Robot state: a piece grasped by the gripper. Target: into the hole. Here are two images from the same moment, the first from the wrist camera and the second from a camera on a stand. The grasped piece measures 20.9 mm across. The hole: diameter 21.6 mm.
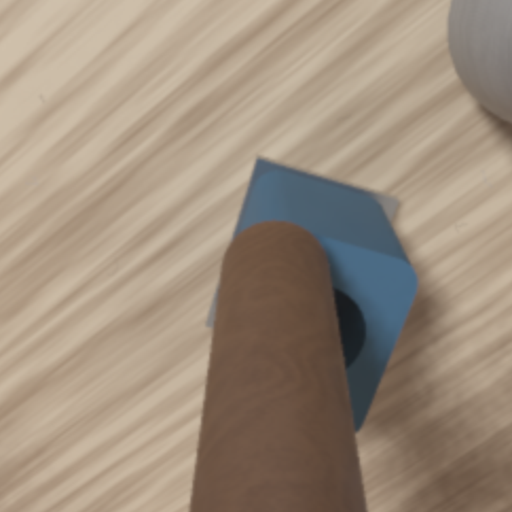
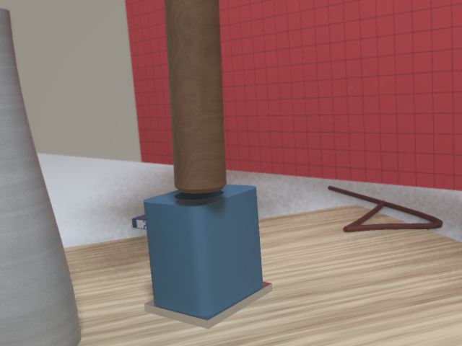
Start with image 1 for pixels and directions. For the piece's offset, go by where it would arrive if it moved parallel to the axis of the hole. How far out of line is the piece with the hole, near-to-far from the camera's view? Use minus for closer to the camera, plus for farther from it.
-17.4 mm

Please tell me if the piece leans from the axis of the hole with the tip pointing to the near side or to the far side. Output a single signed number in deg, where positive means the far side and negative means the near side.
-1.0

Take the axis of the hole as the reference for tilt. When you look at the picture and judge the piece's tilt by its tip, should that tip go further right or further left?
The tip should go further left.

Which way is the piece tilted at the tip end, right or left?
Right

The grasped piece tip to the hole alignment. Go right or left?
right
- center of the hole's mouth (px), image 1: (314, 333)
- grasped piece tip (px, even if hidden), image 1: (274, 268)
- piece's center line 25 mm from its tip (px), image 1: (275, 321)
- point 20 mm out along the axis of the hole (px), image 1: (322, 376)
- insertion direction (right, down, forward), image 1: [0.00, -0.41, 0.91]
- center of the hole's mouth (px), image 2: (199, 194)
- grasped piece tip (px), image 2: (200, 189)
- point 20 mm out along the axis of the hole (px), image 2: (195, 148)
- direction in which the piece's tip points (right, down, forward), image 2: [0.04, 0.99, 0.15]
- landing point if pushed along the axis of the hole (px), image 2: (201, 202)
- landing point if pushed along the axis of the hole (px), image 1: (273, 259)

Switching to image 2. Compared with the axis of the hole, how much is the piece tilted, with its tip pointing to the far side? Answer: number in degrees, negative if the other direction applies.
-0.4
